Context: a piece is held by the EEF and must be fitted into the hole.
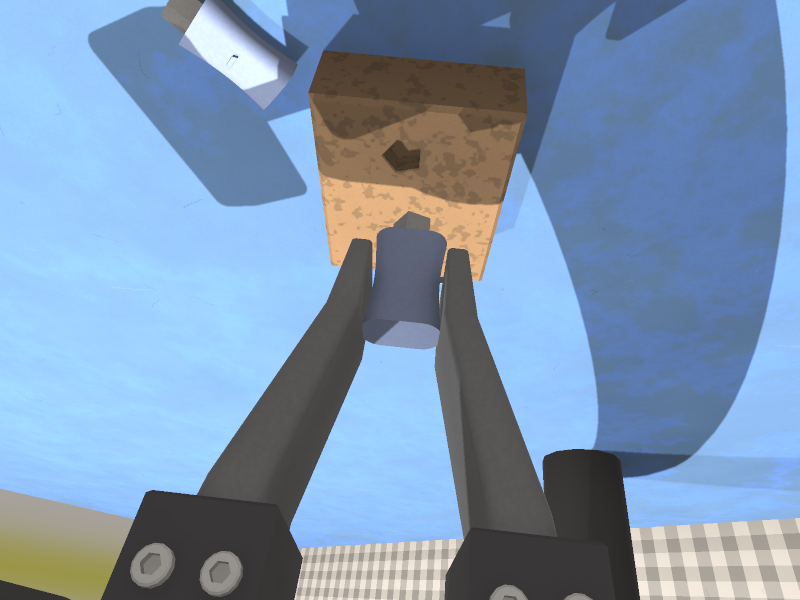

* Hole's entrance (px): (403, 157)
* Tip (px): (413, 224)
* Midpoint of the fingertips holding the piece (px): (407, 277)
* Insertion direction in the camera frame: [0.10, -0.82, 0.56]
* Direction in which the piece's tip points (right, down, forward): [0.09, -0.80, 0.60]
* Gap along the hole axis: 24.7 mm
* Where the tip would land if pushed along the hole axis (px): (422, 155)
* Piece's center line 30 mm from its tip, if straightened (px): (400, 335)
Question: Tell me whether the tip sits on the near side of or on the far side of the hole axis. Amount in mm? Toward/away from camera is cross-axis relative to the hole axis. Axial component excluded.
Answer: Near side, 1.7 mm
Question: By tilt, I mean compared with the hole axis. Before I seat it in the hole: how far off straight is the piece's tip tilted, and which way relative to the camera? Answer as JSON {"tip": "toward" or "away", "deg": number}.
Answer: {"tip": "away", "deg": 2.5}
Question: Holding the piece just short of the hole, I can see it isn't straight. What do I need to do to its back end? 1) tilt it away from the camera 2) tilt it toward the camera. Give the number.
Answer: 1
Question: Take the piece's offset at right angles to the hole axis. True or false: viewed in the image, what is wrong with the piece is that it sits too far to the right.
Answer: True
